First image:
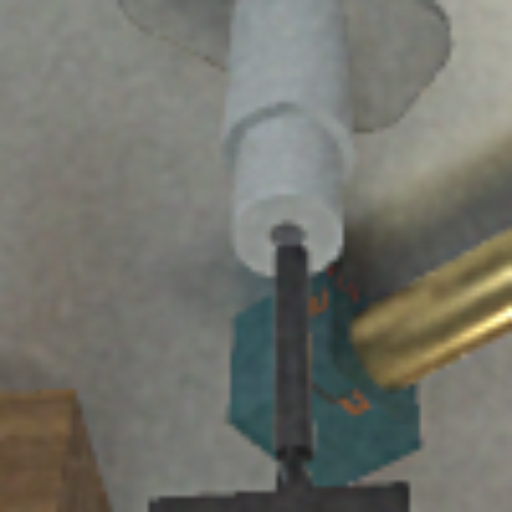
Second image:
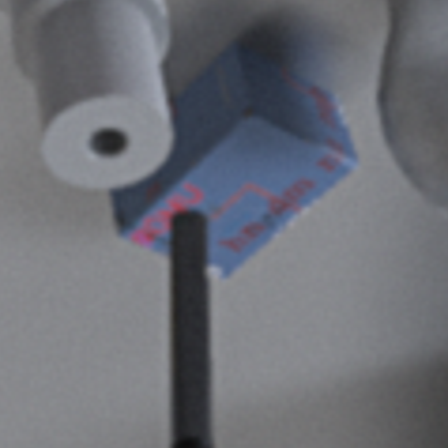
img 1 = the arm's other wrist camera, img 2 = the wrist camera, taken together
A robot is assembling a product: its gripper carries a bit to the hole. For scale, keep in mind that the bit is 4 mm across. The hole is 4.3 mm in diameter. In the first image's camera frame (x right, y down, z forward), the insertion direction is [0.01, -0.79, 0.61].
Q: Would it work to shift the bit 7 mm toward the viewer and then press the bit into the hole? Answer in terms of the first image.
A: Not yet. That move goes the wrong way. Tilt the bit's back end 8° toward the viewer, pivoting on its leading end. Move the bit 7 mm away from the viewer. Then guide it straight in.
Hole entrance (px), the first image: (287, 237)
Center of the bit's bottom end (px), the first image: (291, 251)
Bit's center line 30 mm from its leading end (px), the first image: (295, 475)
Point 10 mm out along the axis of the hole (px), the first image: (286, 292)
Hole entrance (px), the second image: (107, 143)
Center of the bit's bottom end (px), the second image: (188, 218)
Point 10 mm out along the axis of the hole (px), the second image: (118, 213)
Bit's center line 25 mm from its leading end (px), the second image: (191, 424)
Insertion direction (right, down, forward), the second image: [-0.14, -0.85, 0.50]
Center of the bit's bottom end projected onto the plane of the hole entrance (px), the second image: (173, 144)
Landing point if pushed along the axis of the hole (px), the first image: (291, 193)
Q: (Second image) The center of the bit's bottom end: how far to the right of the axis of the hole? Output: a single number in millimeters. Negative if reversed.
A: 7
